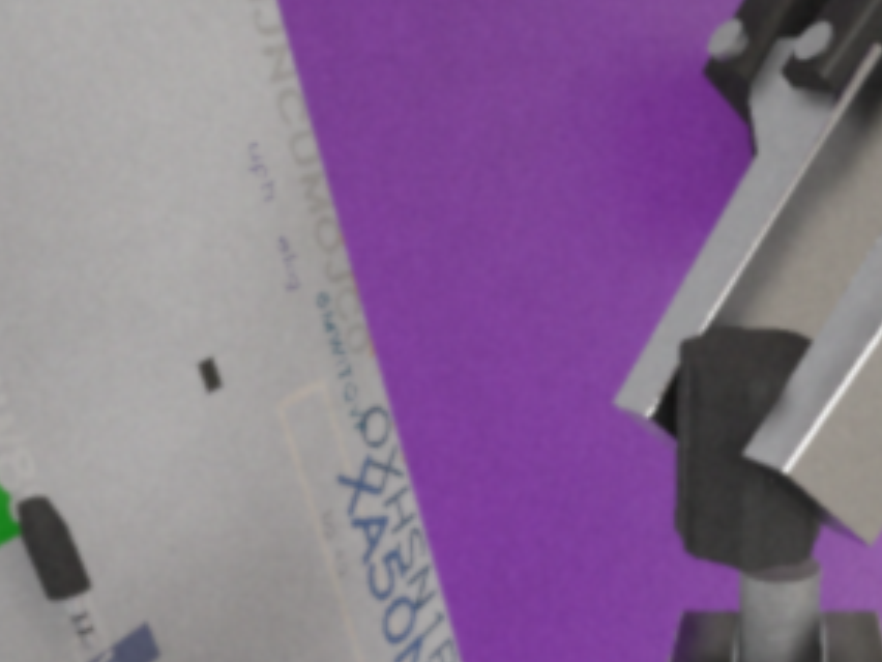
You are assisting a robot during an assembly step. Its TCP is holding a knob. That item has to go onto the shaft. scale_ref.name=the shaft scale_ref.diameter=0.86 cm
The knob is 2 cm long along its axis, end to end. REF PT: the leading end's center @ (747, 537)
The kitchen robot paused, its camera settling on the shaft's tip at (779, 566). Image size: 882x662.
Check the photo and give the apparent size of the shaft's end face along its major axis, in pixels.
82 px
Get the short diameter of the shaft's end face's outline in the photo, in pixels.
33 px
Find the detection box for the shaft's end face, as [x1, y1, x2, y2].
[738, 549, 820, 583]
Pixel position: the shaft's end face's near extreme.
(780, 583)
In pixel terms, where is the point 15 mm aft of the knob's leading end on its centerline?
(755, 400)
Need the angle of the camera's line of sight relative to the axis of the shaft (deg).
66°
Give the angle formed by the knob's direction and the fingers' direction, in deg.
43°
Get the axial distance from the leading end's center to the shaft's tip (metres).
0.0033 m
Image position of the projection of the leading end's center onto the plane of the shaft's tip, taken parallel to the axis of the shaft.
(747, 566)
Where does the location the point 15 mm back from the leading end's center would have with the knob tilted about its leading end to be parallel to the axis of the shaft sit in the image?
(746, 396)
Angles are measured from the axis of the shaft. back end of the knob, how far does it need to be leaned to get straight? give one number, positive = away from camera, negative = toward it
+4°
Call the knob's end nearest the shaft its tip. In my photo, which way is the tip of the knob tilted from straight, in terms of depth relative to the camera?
Away from the camera
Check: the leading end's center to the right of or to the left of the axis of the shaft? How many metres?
Left, 0.0033 m
